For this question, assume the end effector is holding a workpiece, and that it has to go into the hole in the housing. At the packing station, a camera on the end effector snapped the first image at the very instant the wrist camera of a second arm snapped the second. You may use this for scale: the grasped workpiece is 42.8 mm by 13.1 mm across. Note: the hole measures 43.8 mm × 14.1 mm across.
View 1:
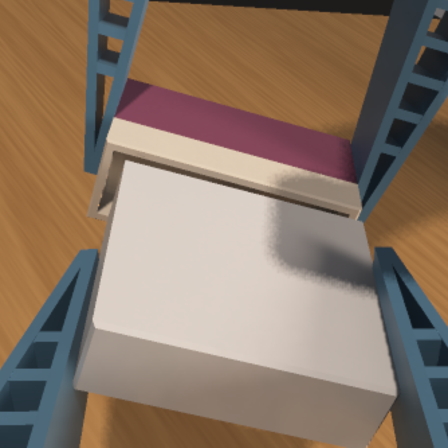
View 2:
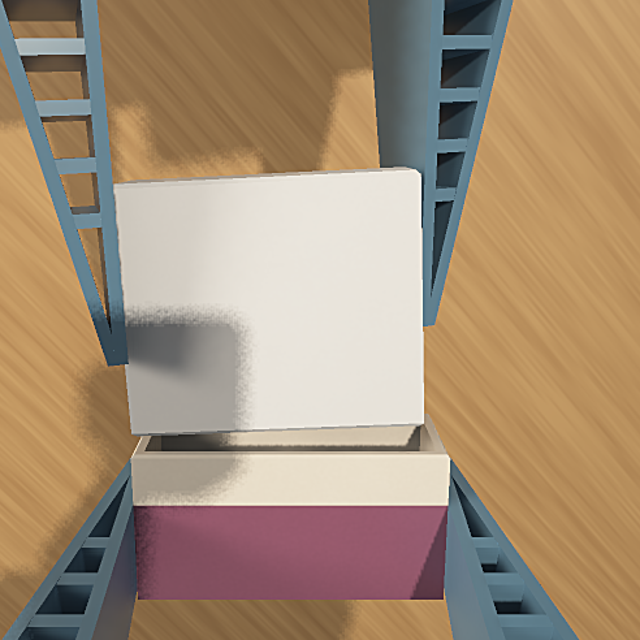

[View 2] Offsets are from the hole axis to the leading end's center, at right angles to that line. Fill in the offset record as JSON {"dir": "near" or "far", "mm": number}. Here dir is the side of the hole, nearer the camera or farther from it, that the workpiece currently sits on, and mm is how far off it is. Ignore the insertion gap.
{"dir": "near", "mm": 2.5}
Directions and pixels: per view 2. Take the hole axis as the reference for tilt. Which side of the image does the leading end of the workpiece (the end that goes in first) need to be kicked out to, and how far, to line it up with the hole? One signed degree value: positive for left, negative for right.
3°
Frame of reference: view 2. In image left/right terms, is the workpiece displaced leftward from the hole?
Yes
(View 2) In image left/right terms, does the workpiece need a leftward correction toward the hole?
No
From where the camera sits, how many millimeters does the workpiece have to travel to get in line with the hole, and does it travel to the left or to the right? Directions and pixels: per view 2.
1.8 mm, to the right
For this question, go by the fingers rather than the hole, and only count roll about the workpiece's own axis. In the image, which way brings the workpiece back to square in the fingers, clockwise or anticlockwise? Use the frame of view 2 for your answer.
anticlockwise
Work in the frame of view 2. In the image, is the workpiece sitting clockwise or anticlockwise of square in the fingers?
clockwise
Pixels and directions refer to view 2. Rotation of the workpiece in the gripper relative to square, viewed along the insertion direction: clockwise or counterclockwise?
Clockwise
